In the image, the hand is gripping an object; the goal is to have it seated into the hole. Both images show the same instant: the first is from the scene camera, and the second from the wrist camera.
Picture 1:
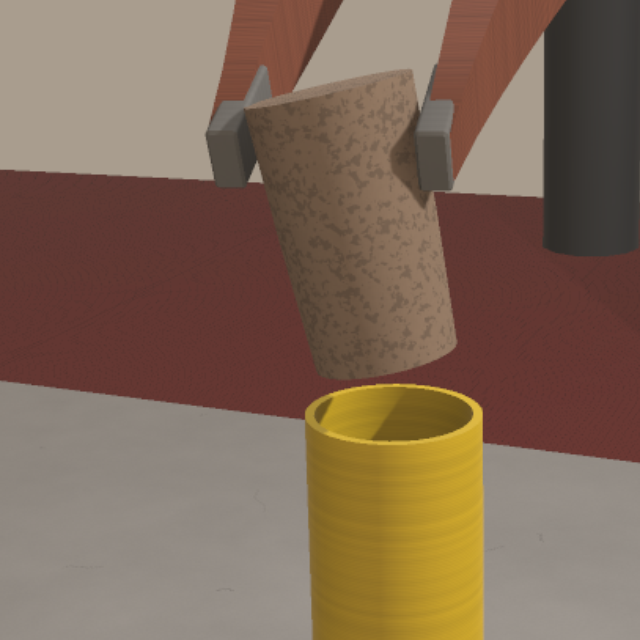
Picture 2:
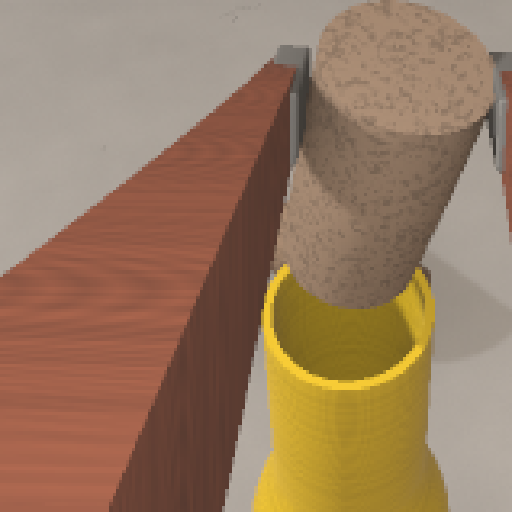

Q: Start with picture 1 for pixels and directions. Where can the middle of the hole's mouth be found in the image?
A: (393, 412)

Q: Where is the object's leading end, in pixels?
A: (386, 356)

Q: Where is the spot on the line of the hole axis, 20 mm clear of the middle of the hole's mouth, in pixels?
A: (391, 300)

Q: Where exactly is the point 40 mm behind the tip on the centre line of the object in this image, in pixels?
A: (334, 122)

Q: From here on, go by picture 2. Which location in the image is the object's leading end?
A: (350, 247)

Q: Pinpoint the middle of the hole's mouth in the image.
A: (348, 309)

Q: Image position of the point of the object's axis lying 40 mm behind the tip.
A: (400, 89)

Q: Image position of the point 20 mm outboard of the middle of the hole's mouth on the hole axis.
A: (348, 236)

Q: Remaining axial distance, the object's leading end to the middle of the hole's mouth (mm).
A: 12 mm

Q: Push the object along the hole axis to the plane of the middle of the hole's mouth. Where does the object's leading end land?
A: (350, 288)

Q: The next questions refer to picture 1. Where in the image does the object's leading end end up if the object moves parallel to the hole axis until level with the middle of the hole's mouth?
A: (387, 421)

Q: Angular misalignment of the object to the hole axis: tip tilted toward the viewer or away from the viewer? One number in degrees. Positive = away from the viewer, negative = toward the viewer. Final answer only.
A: -3.4

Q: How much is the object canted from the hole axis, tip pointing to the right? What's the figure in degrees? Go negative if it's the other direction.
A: 10.9

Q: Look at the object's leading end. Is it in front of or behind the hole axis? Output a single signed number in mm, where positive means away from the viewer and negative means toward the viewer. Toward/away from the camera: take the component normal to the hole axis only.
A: -4

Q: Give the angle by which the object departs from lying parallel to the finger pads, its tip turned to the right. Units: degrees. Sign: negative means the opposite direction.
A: 11.4
